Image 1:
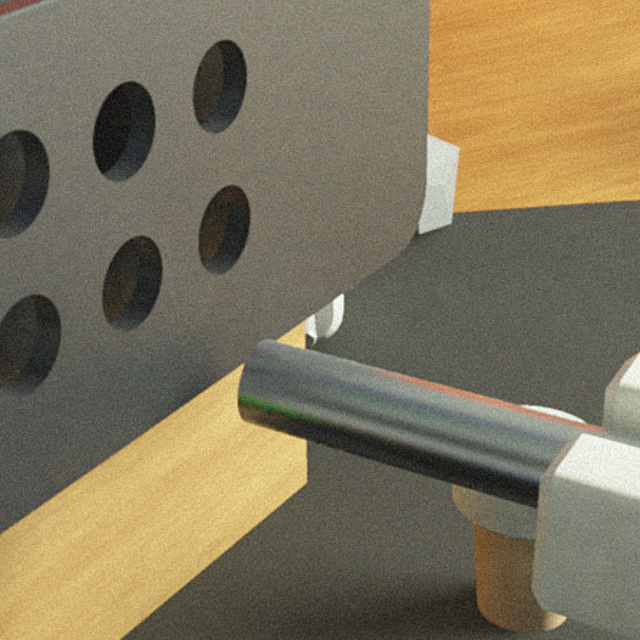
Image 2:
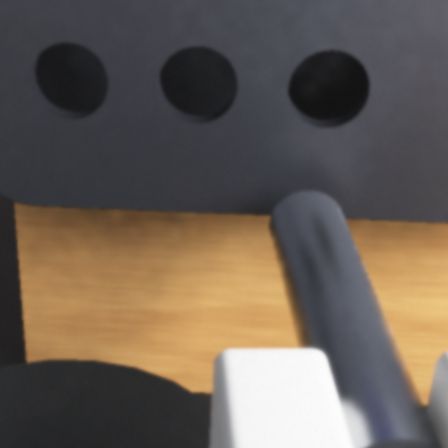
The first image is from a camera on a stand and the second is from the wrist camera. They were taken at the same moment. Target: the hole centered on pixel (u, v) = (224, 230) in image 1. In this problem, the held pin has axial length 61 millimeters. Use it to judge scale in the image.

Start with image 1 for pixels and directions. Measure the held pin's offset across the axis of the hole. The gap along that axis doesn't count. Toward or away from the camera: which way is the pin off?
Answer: Away from the camera
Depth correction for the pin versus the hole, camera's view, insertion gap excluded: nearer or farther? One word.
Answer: nearer
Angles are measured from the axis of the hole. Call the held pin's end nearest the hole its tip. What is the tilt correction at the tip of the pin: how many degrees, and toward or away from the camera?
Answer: 5° away from the camera
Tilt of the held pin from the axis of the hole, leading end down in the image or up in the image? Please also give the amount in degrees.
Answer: down, 1°
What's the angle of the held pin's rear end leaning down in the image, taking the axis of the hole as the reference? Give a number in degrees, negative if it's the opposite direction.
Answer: -1
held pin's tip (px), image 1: [258, 381]
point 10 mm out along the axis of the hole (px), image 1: [281, 244]
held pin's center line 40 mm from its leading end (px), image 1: [516, 453]
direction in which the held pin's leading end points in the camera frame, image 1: [-0.83, -0.18, 0.52]
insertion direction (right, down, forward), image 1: [-0.78, -0.18, 0.60]
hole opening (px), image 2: [328, 89]
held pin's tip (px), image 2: [305, 224]
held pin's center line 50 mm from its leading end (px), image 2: [370, 415]
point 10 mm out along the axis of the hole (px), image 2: [334, 108]
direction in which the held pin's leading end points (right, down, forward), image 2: [-0.01, -0.48, 0.88]
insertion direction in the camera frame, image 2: [0.08, -0.45, 0.89]
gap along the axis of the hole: 7.0 mm
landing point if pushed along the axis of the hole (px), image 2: [303, 207]
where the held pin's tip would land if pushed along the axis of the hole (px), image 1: [219, 369]
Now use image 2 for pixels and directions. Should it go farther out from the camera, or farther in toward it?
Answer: Farther in toward the camera, 20.4 mm.
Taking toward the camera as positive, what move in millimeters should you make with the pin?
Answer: 20.4 mm
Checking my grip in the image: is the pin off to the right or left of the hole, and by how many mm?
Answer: Left, 8.8 mm
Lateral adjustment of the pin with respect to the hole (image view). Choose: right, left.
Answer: Right
